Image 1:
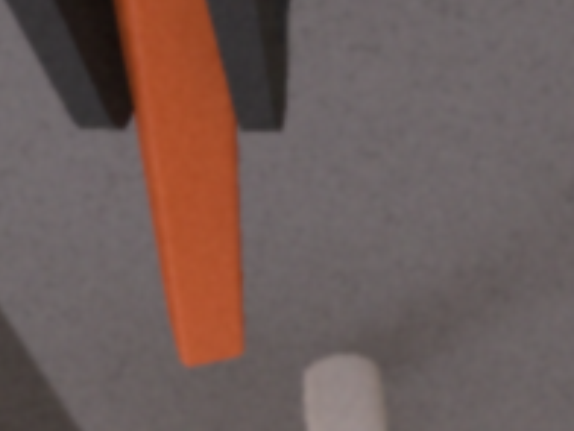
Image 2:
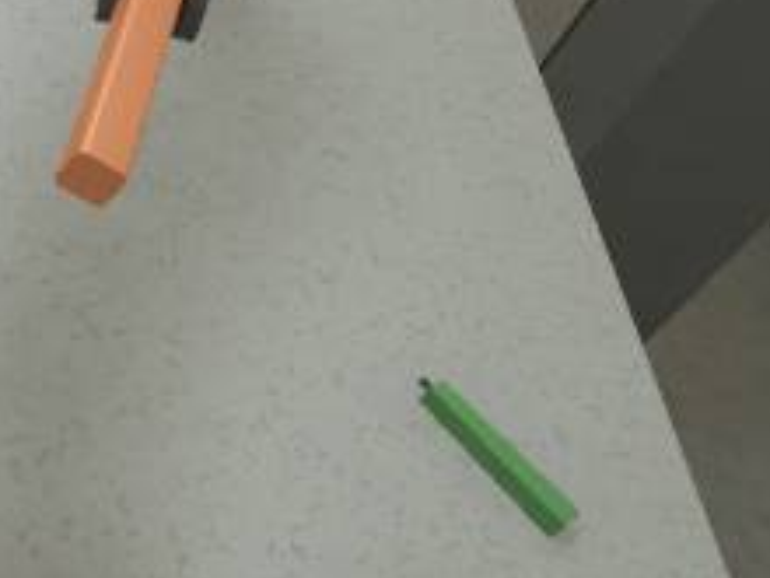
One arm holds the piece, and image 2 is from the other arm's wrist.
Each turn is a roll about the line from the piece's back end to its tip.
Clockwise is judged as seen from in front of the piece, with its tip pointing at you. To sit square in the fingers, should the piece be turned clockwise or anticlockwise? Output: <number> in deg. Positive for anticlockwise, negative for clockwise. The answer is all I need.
17.5
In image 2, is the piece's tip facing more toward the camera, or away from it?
Toward
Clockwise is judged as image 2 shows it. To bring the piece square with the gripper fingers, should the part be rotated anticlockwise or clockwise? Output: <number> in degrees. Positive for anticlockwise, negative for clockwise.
17.5
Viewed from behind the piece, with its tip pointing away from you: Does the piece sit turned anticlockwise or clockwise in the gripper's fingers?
Anticlockwise
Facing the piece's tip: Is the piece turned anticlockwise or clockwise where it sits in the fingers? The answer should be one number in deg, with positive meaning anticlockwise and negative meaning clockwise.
-17.5
